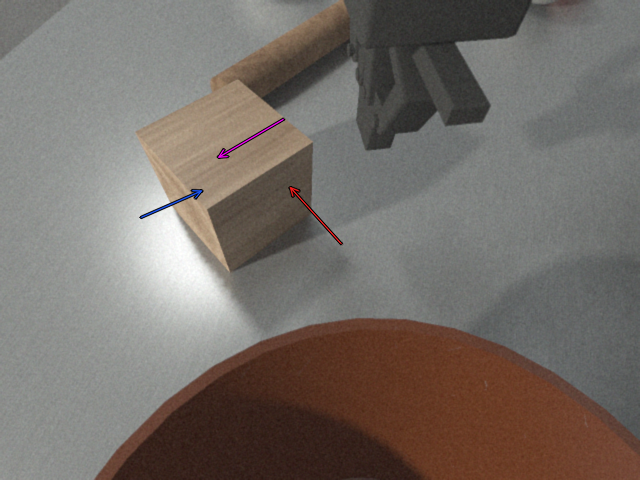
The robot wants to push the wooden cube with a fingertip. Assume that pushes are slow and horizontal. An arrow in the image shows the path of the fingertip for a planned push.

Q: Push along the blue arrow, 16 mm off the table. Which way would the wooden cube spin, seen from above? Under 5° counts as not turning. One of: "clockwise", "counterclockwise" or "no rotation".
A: clockwise

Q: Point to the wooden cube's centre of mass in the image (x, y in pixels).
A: (233, 177)
